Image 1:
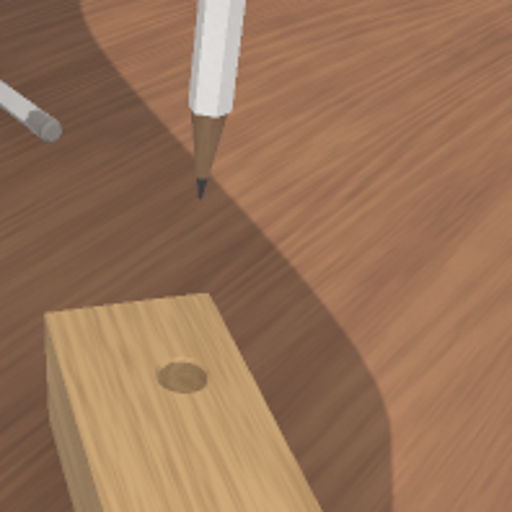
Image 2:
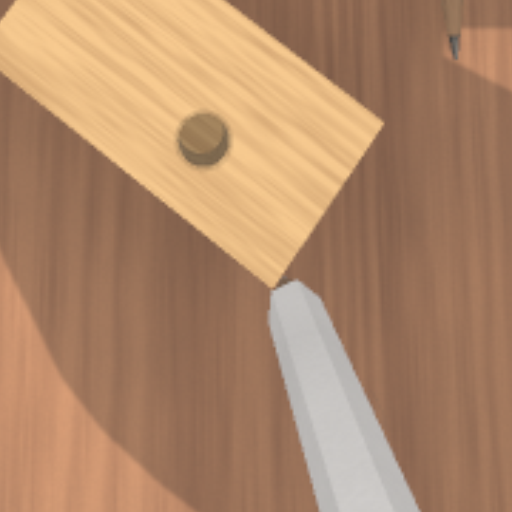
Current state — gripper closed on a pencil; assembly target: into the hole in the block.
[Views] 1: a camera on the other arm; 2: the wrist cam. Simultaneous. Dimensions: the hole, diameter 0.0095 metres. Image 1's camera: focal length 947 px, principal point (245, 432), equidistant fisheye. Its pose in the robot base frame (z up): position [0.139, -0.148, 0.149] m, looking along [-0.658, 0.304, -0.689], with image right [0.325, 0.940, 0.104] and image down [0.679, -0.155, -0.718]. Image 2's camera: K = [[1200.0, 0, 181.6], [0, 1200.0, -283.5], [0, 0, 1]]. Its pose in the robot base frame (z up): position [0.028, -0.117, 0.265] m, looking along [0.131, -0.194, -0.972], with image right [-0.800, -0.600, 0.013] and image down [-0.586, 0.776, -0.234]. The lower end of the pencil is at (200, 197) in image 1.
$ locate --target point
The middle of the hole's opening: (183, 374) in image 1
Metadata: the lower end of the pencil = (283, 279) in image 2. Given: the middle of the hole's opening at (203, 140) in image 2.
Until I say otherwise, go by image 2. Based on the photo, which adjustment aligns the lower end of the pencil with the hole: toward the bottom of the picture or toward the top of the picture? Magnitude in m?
up, 0.0184 m

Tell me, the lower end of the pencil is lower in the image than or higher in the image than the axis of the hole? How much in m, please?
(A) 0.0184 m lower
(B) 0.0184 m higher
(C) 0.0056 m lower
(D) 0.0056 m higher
A

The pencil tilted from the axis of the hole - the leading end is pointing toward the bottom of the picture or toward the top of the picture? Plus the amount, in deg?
0°

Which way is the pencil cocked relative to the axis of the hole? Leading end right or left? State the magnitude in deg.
right, 1°
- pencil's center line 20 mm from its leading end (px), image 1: (210, 105)
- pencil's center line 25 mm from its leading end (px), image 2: (297, 319)
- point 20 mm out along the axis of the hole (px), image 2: (207, 153)
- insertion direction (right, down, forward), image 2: [-0.01, 0.23, 0.97]
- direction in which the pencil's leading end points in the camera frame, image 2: [0.00, 0.23, 0.97]
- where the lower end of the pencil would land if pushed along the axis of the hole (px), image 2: (269, 246)
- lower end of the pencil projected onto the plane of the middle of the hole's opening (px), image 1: (190, 308)
